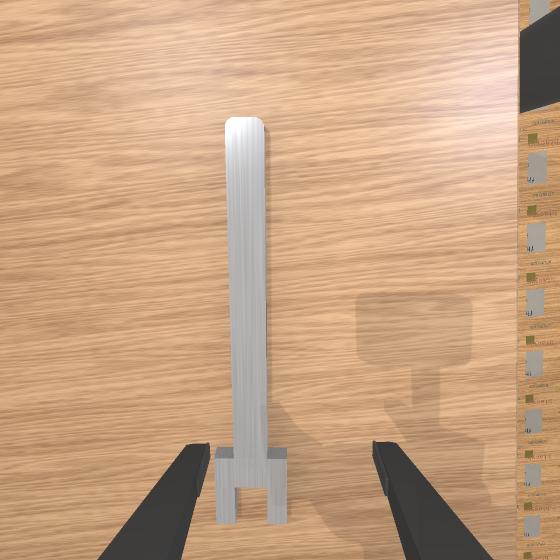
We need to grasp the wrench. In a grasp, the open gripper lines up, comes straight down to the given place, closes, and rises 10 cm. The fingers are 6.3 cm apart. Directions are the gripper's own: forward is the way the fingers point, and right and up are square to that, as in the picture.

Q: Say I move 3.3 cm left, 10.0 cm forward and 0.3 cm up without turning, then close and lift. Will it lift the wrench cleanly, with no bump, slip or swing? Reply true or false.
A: true

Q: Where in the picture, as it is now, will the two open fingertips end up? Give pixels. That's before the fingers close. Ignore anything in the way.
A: (184, 348) and (287, 346)

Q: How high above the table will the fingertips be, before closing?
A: 0.7 cm

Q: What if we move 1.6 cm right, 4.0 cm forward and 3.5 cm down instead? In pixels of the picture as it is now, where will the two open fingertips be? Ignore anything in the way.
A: (260, 465) and (388, 463)

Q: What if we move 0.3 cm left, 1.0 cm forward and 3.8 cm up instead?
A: (201, 348) and (362, 345)
